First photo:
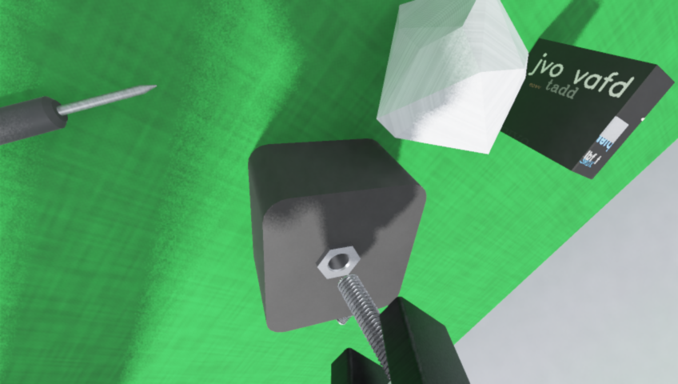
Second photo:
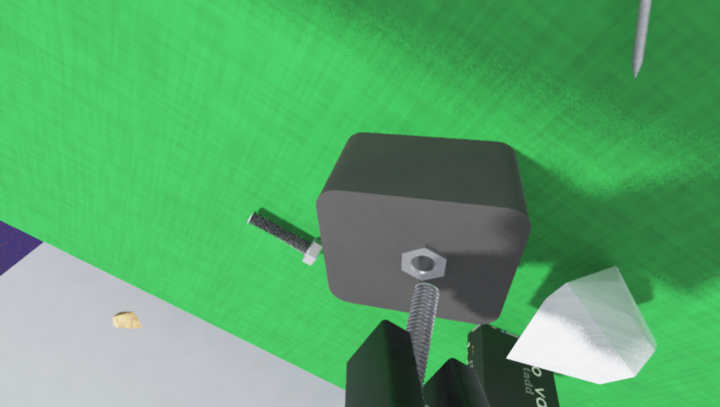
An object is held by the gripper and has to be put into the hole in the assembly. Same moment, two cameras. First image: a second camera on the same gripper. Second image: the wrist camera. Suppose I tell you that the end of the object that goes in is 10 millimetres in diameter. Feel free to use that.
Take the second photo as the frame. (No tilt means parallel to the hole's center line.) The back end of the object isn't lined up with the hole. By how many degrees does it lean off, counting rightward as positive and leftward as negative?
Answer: -4.4°
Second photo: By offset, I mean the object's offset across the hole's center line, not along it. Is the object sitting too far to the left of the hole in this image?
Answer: No
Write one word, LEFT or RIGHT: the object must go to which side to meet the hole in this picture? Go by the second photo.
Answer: LEFT
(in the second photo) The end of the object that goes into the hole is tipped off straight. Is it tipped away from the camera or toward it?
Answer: toward
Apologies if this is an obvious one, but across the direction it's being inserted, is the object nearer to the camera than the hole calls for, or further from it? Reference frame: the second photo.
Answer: nearer
